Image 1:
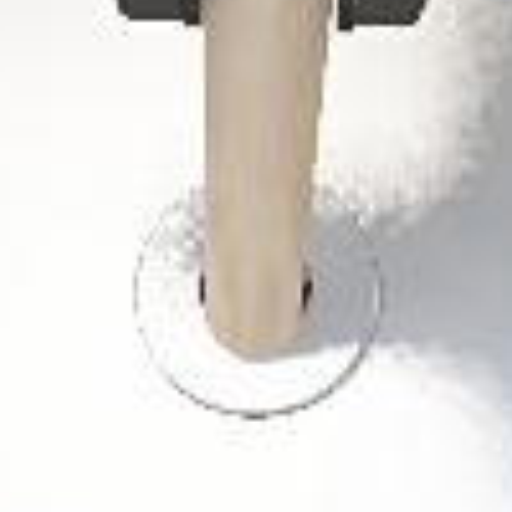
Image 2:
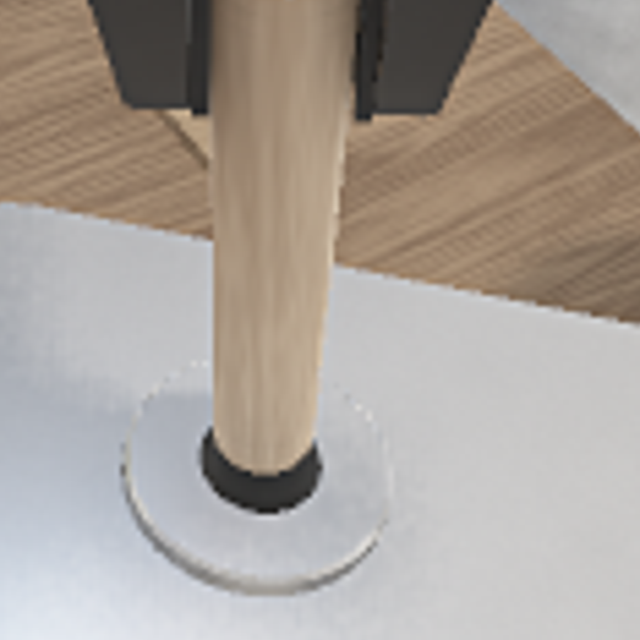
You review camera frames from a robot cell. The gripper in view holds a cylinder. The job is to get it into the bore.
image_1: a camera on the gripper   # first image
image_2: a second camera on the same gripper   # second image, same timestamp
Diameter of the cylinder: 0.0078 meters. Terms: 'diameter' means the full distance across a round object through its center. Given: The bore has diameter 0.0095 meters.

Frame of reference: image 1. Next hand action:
Tilt the cylinder's upper end 7.7° left and 12.3° down in the image, pivoting on its tip. Shift the cylinder 2 mm up in the image. Then push it straight in.
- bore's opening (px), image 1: [255, 287]
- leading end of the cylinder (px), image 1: [252, 314]
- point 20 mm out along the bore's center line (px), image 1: [223, 224]
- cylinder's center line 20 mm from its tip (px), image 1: [258, 198]
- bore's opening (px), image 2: [260, 460]
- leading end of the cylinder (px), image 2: [264, 425]
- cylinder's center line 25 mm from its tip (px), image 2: [272, 265]
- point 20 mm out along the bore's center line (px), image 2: [305, 290]
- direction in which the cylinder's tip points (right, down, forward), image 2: [-0.02, 0.58, 0.82]
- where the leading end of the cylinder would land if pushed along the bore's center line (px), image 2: [261, 434]
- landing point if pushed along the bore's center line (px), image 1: [253, 317]
